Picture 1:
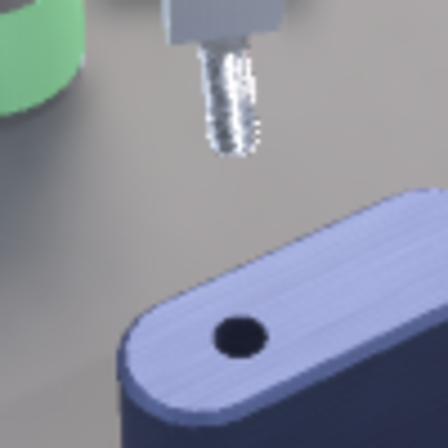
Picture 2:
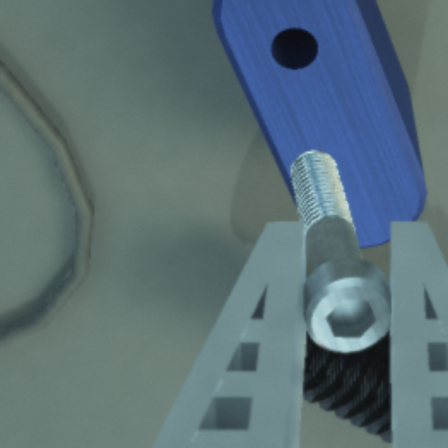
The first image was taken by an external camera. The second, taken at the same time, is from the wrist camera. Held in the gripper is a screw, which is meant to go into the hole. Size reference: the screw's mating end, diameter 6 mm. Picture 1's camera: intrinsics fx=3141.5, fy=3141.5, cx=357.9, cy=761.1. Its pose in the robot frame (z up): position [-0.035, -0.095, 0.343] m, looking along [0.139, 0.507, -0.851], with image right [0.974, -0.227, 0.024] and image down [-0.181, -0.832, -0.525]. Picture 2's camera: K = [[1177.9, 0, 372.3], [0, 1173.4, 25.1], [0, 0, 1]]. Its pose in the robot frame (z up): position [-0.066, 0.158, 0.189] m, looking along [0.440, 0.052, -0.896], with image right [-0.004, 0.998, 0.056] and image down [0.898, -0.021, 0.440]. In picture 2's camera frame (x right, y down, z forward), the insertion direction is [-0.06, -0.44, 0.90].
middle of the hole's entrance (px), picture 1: [240, 337]
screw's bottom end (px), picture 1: [234, 142]
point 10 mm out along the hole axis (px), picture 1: [239, 285]
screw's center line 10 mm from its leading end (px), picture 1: [227, 76]
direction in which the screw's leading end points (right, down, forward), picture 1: [0.05, 0.61, 0.79]
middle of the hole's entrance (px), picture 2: [294, 48]
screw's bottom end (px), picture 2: [313, 169]
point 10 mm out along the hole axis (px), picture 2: [294, 80]
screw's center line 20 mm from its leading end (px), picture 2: [336, 260]
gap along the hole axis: 33.2 mm
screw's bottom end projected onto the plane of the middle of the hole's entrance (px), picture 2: [310, 49]
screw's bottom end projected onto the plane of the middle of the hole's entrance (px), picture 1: [236, 322]
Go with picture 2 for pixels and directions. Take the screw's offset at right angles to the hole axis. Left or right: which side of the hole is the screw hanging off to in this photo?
right
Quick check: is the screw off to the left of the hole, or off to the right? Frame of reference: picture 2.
It's off to the right.
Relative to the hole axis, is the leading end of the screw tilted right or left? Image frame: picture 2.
left
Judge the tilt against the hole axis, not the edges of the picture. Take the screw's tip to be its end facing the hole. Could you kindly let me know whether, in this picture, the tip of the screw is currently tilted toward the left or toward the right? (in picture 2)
The tip is tilted toward the left.
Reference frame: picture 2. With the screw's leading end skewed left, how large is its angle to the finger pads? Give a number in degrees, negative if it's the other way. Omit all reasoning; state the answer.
10
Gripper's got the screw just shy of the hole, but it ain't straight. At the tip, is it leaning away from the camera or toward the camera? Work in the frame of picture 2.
Away
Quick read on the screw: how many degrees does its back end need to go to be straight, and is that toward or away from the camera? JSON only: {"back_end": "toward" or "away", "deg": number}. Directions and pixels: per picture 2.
{"back_end": "away", "deg": 3}
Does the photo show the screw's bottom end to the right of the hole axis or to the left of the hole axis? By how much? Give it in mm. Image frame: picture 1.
0.4 mm left
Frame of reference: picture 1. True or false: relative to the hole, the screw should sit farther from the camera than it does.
False
